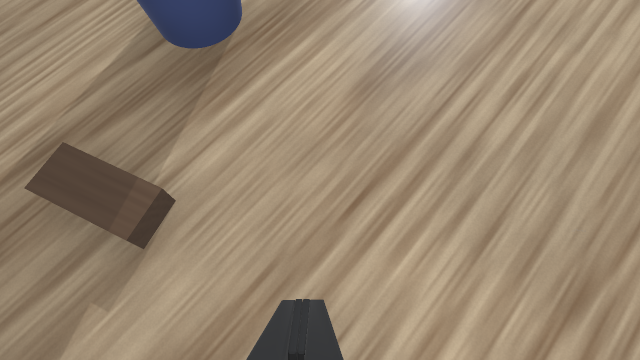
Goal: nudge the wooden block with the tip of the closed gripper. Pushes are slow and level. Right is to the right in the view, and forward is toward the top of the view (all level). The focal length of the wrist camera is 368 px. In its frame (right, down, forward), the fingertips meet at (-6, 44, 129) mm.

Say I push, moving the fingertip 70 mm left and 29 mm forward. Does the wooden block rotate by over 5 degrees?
Yes

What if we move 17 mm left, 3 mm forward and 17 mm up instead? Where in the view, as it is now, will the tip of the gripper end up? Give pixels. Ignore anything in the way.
(245, 291)

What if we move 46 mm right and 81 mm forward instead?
(411, 108)
